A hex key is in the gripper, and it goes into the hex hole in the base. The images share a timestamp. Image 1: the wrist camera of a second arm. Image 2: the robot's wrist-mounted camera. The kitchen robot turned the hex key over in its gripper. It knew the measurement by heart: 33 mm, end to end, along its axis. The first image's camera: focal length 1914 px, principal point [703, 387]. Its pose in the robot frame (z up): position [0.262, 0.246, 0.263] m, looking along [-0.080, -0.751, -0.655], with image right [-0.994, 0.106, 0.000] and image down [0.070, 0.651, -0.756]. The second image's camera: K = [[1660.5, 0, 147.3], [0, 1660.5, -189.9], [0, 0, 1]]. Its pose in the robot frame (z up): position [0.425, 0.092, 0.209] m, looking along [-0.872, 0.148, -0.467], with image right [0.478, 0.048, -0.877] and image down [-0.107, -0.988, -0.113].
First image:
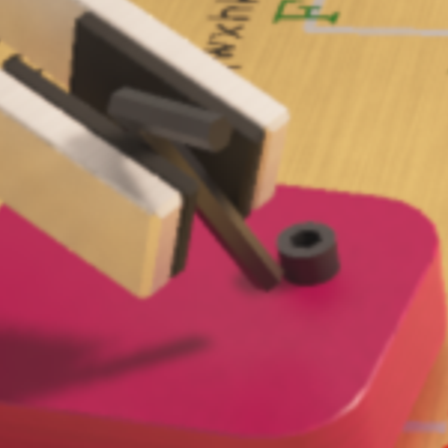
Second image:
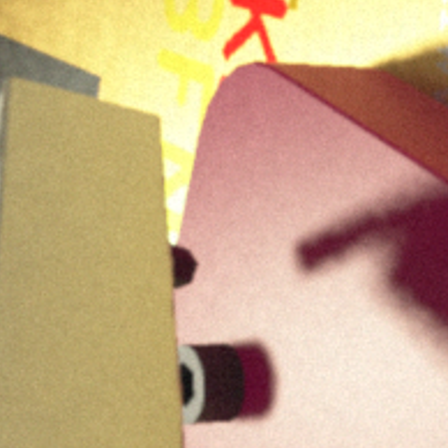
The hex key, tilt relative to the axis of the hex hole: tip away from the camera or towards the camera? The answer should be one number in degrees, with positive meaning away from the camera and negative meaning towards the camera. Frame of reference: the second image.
19
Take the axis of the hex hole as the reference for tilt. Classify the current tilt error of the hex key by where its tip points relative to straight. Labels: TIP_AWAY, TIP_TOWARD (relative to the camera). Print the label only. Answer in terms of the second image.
TIP_AWAY
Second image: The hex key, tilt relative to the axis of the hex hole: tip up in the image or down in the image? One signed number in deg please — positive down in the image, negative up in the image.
13
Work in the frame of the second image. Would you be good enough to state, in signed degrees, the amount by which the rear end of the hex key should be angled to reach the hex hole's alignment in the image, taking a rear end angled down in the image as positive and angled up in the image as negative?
+13°
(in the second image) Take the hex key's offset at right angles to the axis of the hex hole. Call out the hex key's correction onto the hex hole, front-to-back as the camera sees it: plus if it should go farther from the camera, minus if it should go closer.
+5.0 mm
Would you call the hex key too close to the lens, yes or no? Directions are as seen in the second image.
Yes
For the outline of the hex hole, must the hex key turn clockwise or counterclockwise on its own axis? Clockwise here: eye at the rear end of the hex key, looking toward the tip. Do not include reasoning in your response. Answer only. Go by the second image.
Counterclockwise
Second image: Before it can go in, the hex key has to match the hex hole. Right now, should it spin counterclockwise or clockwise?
counterclockwise
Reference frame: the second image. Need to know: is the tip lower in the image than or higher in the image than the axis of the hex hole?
Higher
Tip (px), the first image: [269, 280]
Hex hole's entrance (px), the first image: [305, 239]
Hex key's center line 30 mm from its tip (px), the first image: [139, 115]
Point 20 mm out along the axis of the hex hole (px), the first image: [280, 92]
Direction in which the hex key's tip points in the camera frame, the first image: [0.23, 0.49, 0.84]
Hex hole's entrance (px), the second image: [184, 384]
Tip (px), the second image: [184, 270]
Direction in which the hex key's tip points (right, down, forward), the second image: [0.67, 0.41, 0.62]
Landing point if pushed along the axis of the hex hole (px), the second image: [207, 269]
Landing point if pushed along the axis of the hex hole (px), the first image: [272, 296]
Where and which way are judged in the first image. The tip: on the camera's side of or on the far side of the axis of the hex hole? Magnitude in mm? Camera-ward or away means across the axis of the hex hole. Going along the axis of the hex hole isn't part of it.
Camera's side, 9.9 mm
